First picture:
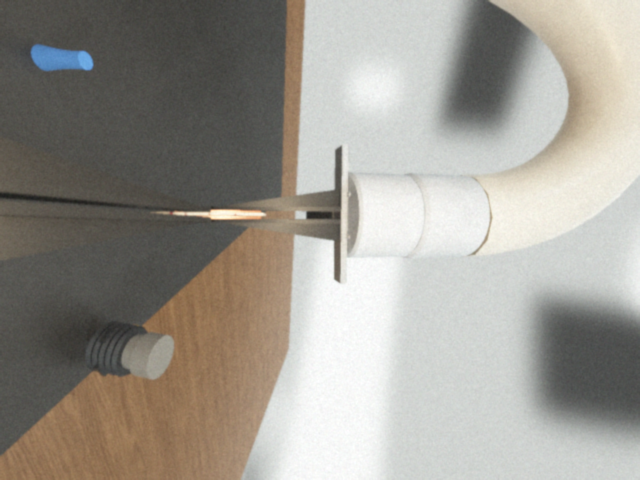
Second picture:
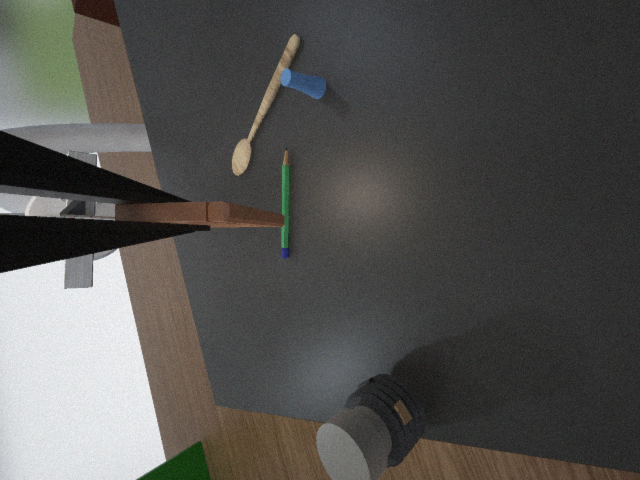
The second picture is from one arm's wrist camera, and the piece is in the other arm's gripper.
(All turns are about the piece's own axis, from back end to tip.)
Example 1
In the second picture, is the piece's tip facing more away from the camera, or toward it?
Toward
